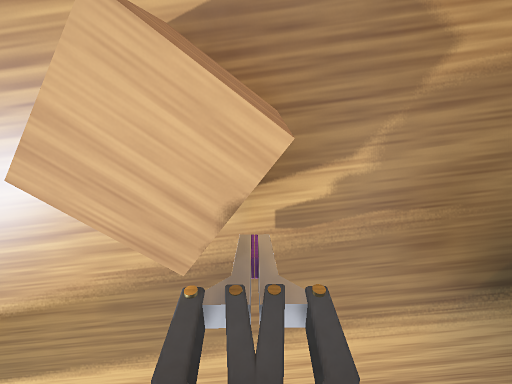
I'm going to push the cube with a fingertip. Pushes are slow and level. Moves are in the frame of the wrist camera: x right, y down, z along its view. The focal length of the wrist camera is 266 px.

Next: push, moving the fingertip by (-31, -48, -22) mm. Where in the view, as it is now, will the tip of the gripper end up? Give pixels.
(177, 133)

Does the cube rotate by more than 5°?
Yes.
